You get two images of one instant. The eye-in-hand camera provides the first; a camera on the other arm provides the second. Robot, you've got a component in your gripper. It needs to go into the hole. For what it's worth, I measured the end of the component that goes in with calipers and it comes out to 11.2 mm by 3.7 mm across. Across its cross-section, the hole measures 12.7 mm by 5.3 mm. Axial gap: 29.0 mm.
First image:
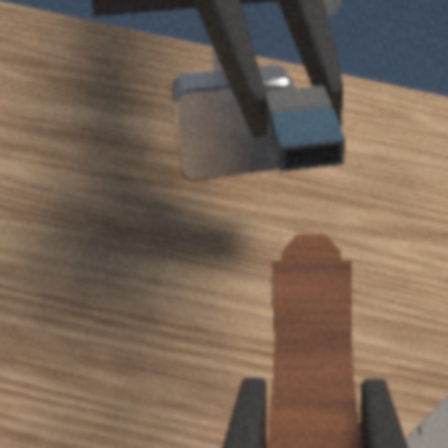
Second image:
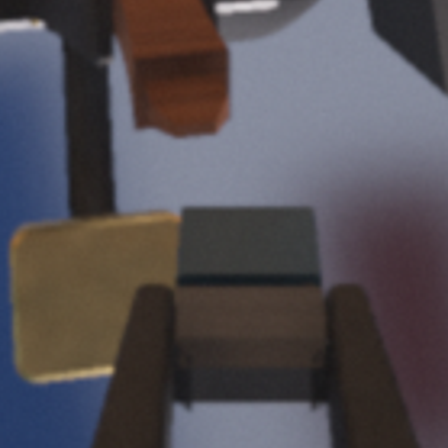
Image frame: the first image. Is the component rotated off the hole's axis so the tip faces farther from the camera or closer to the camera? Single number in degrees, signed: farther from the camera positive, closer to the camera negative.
3

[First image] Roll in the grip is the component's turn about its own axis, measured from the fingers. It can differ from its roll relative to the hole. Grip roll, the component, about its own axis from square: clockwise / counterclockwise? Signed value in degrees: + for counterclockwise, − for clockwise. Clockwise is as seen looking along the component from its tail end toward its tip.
0

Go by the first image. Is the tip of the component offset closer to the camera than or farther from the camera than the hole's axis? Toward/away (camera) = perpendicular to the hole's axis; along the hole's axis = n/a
closer

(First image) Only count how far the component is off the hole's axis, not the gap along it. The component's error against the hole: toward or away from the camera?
Toward

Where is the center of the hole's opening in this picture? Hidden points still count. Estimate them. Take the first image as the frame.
x=312, y=156

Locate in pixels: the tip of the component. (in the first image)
x=311, y=238

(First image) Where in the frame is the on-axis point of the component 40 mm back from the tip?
x=313, y=424

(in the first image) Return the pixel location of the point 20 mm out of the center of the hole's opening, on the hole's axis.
x=332, y=216

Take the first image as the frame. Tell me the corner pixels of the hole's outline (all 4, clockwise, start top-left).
x=285, y=150, x=340, y=143, x=339, y=162, x=285, y=168

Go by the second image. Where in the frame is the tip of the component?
x=196, y=130

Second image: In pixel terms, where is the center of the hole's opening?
x=247, y=234

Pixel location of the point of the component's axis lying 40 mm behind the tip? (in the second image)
x=154, y=10

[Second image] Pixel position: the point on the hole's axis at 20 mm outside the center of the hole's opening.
x=244, y=142

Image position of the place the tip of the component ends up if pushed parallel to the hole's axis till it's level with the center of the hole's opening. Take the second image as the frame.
x=190, y=261

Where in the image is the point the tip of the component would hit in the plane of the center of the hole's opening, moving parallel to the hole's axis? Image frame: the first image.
x=284, y=147

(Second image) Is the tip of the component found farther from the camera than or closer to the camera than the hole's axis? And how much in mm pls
farther, 4 mm
